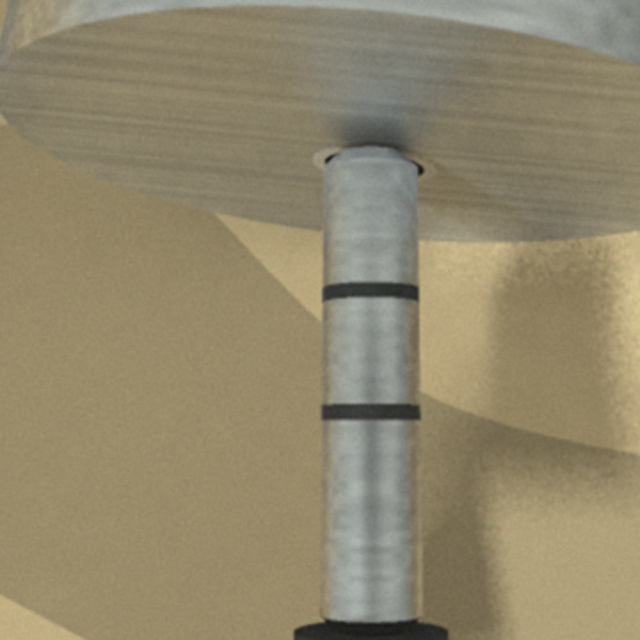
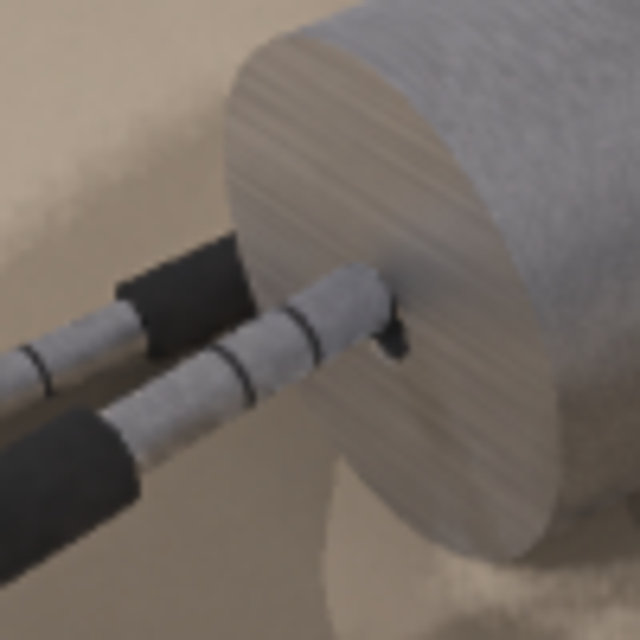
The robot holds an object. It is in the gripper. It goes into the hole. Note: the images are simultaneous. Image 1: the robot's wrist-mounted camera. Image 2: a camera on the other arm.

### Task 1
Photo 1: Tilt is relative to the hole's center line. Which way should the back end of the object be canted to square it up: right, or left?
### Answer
It should be canted left.
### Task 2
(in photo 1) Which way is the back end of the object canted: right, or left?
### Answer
It's canted right.
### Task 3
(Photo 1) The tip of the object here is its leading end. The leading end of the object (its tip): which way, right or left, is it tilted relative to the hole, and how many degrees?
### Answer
Left, 6°
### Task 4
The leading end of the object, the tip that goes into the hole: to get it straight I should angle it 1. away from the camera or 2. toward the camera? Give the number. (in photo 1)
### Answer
1
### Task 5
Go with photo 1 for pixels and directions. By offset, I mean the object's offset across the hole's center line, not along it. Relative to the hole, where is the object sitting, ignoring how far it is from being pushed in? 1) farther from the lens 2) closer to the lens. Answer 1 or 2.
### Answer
2
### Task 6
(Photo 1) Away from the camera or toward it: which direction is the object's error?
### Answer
Toward the camera.
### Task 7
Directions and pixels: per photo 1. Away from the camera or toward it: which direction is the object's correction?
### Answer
Away from the camera.
